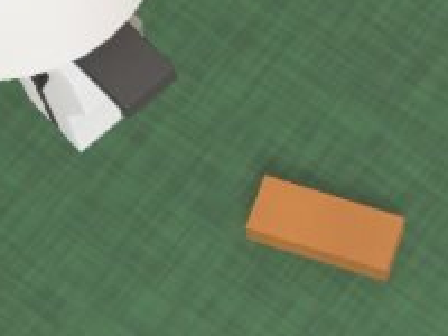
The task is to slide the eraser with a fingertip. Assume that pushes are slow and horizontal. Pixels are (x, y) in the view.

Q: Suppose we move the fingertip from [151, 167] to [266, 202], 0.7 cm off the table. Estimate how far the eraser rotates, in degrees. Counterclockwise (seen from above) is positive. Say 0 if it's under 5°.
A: 0
